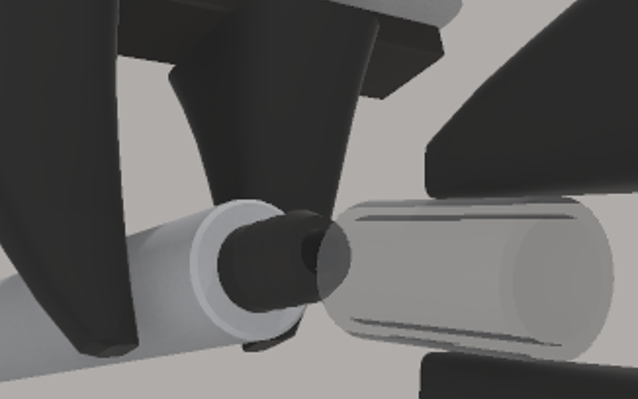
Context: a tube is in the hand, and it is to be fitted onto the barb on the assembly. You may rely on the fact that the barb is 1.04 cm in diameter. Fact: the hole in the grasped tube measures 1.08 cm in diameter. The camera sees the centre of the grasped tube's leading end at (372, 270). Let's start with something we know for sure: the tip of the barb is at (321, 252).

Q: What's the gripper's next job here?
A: Swing the tube's tail end 9° toward the top of the picture and 3° further from the camera, pivoting on its leading end. Move the tube 2.9 mm toward the top of the picture and 2.3 mm further from the camera. Then slide it straight on.

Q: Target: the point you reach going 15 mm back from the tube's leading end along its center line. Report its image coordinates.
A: (476, 275)

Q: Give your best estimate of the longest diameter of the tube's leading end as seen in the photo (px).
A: 138

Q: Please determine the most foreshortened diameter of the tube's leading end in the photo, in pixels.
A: 110

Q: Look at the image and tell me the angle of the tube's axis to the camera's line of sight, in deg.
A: 37

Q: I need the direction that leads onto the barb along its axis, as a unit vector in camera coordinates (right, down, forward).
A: [-0.69, 0.15, 0.70]

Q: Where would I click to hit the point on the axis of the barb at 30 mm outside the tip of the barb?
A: (524, 202)

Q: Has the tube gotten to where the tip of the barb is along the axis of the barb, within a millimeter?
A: No

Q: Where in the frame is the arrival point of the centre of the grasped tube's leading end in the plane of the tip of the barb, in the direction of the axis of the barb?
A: (310, 283)

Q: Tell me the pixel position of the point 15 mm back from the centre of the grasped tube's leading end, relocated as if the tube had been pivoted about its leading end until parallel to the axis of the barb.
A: (478, 247)

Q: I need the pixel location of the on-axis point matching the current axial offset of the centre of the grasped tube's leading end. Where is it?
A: (383, 237)
